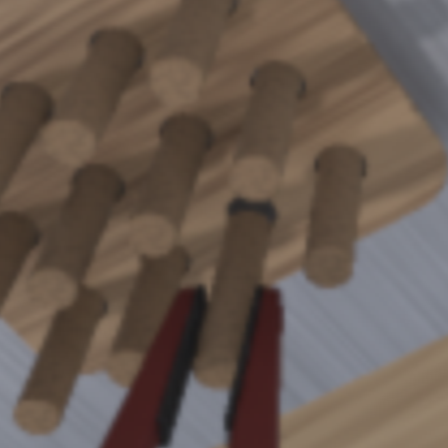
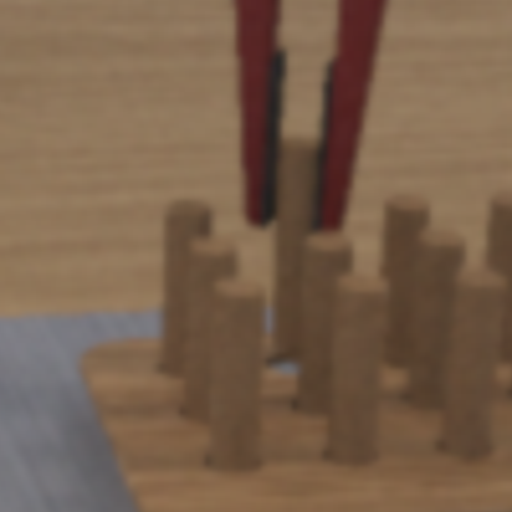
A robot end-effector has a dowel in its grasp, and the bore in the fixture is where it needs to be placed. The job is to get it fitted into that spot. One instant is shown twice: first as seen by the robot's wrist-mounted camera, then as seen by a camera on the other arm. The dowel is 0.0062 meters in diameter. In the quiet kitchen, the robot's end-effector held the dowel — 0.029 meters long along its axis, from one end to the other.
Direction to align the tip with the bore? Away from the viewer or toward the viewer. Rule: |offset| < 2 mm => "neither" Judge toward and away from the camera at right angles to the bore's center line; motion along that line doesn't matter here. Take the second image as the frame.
neither

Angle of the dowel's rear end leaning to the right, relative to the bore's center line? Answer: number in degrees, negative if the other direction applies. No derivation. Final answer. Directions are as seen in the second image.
-1

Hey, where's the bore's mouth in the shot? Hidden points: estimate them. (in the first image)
(251, 214)

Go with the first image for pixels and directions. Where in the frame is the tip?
(249, 227)

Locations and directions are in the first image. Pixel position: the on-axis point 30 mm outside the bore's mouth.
(217, 358)

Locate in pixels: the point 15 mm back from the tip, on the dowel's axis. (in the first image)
(234, 295)

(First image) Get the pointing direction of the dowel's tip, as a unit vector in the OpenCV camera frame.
[-0.03, -0.46, 0.89]

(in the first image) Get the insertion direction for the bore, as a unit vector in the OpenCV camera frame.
[-0.02, -0.46, 0.89]

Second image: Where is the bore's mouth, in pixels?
(291, 363)

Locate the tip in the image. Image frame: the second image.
(292, 345)

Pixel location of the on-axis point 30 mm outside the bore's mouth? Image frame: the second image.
(302, 155)

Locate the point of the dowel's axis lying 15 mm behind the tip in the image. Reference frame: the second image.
(297, 242)

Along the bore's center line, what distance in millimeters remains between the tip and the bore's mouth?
3 mm

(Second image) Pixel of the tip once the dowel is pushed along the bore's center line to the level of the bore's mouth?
(291, 362)

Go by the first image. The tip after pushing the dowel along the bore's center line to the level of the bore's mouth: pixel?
(251, 216)

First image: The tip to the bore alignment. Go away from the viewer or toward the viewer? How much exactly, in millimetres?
0 mm
